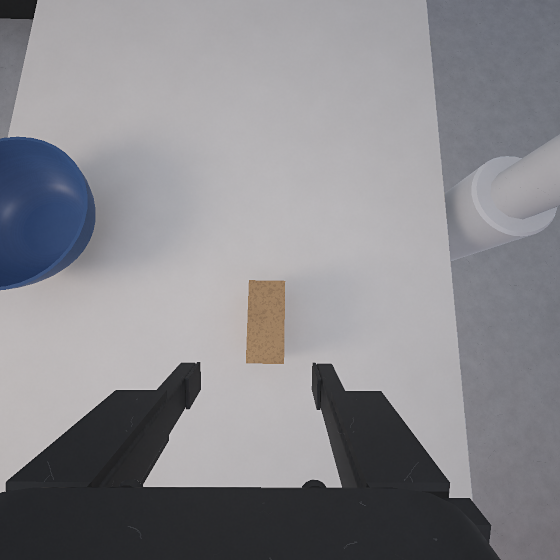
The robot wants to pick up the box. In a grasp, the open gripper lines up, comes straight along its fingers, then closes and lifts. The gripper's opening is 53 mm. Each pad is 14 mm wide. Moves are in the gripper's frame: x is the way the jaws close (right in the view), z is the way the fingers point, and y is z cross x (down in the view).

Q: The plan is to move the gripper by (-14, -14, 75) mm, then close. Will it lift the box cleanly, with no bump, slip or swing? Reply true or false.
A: false

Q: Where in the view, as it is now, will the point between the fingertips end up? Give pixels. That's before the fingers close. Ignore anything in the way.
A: (247, 310)

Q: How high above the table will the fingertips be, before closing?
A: 59 mm
